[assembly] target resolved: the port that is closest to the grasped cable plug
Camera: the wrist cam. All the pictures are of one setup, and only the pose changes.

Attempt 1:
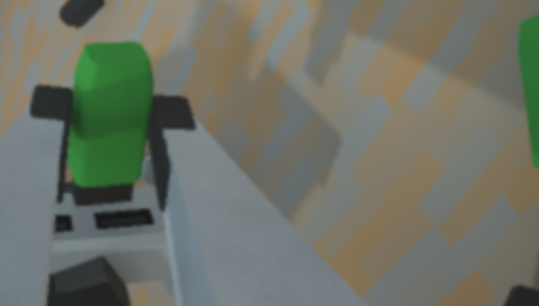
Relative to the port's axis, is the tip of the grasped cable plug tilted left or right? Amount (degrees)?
left, 4°
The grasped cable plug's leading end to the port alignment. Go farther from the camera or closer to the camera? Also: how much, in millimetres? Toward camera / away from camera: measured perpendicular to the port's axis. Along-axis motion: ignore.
closer, 1 mm
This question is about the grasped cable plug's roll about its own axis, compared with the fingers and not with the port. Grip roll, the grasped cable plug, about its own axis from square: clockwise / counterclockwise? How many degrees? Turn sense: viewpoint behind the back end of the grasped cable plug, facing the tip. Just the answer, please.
counterclockwise, 15°

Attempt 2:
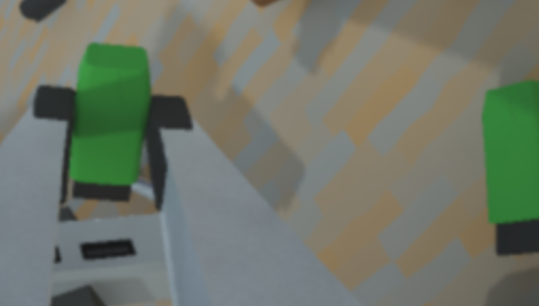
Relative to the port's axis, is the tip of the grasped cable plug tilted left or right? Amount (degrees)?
0°
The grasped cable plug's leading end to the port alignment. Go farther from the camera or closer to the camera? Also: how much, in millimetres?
farther, 1 mm
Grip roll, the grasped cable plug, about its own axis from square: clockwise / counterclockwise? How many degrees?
0°

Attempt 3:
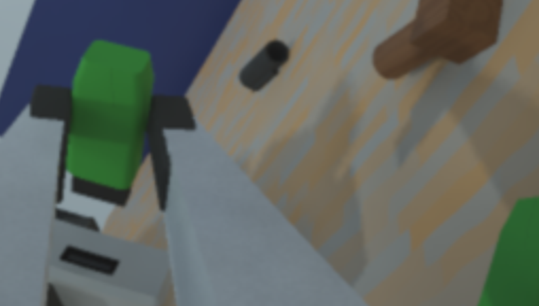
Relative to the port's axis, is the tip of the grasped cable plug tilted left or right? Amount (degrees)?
left, 1°
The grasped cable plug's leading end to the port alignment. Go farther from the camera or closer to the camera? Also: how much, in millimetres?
closer, 5 mm
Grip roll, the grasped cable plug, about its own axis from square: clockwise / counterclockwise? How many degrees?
clockwise, 17°

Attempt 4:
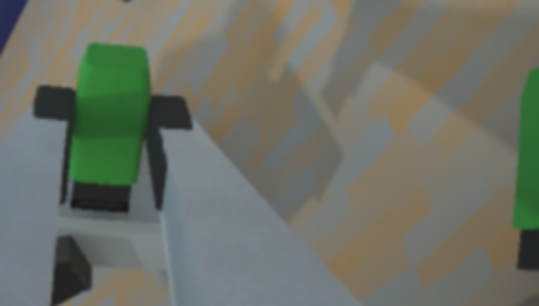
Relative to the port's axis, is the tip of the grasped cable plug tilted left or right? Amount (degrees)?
0°
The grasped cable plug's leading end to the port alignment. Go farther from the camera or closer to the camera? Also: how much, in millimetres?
0 mm
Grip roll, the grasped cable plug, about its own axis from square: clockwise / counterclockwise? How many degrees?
0°

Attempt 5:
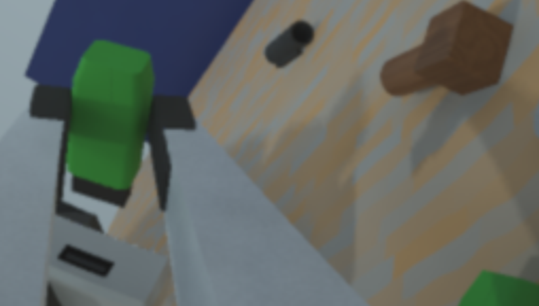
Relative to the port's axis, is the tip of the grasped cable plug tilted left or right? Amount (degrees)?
0°
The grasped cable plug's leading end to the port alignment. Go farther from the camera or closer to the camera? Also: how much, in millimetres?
closer, 1 mm
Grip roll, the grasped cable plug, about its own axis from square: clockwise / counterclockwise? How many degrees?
clockwise, 20°

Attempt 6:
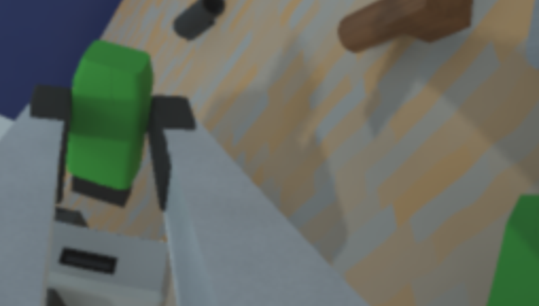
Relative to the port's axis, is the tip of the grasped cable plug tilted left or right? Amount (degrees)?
0°
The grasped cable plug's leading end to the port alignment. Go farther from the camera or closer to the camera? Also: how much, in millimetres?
closer, 6 mm
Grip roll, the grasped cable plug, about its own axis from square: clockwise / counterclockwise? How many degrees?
clockwise, 19°

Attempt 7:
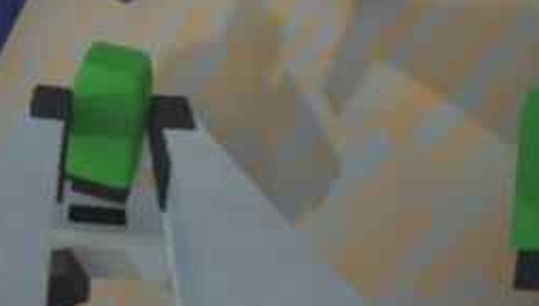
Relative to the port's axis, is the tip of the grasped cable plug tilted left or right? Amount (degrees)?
0°
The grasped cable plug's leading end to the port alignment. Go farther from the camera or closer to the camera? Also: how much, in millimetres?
closer, 3 mm
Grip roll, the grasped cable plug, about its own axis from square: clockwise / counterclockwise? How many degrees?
clockwise, 16°

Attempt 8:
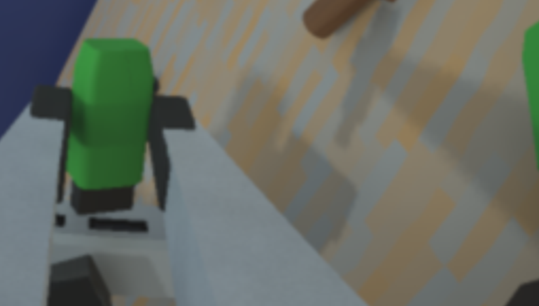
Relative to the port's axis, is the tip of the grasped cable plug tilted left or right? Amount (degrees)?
0°
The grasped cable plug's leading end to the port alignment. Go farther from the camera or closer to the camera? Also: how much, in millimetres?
farther, 3 mm
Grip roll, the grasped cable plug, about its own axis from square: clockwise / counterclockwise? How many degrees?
counterclockwise, 21°
